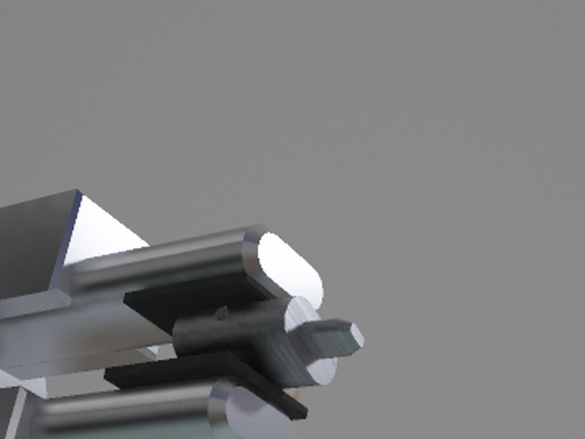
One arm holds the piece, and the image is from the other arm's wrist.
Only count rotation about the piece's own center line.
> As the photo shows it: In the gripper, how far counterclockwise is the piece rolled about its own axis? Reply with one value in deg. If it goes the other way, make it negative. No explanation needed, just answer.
-17.0
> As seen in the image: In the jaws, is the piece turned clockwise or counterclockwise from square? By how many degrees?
clockwise, 17.0°
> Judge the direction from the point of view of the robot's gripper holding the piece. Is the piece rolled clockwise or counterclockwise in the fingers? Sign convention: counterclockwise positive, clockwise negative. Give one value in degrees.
17.0
